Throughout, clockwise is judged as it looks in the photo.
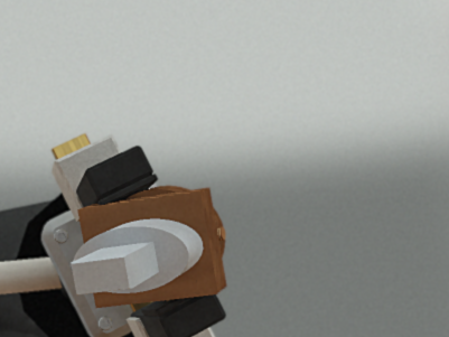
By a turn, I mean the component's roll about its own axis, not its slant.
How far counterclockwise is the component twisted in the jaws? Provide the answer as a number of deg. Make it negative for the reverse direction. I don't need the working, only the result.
-18
